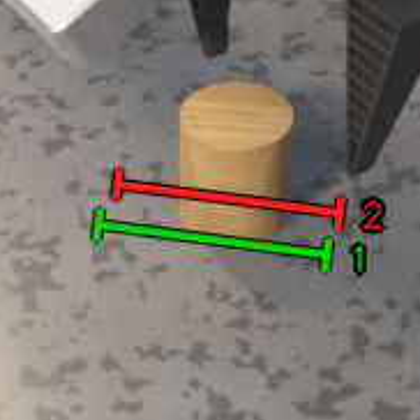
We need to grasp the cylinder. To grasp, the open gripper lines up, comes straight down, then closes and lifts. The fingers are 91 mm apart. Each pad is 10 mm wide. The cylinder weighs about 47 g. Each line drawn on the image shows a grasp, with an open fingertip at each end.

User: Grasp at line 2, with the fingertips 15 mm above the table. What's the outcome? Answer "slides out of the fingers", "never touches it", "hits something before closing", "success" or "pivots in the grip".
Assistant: success
